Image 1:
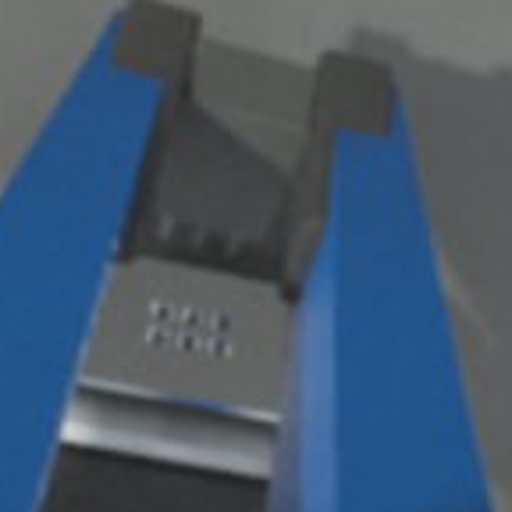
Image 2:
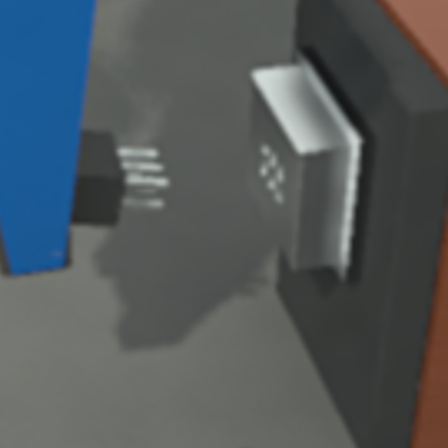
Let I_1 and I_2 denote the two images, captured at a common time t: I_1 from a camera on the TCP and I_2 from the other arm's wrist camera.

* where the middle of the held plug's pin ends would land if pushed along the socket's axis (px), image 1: (164, 340)
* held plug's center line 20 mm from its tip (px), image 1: (245, 108)
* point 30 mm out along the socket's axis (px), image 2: (63, 196)

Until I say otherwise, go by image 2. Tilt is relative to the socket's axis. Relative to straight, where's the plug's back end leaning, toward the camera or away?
It's leaning toward the camera.

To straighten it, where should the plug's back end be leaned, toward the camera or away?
It should be leaned away from the camera.

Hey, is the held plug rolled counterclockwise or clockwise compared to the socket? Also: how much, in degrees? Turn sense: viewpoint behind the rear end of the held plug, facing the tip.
clockwise, 2 degrees

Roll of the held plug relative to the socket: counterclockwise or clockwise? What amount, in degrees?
clockwise, 2 degrees
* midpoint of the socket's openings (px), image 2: (271, 169)
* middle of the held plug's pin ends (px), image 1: (198, 230)
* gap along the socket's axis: 17.1 mm
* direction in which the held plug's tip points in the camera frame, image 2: [0.97, 0.03, 0.25]
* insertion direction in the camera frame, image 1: [-0.30, 0.81, 0.50]
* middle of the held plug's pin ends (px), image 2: (158, 181)
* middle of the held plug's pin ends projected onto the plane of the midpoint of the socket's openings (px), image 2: (278, 166)
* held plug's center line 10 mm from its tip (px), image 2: (87, 177)
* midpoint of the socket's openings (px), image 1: (191, 329)
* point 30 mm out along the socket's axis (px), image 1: (257, 128)

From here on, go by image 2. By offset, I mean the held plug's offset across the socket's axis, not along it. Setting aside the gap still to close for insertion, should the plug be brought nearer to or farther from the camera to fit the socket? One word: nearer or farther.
farther

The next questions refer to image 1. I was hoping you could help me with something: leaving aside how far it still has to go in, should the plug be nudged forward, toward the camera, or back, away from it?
back

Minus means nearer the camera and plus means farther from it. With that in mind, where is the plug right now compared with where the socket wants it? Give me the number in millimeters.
-2.5 mm
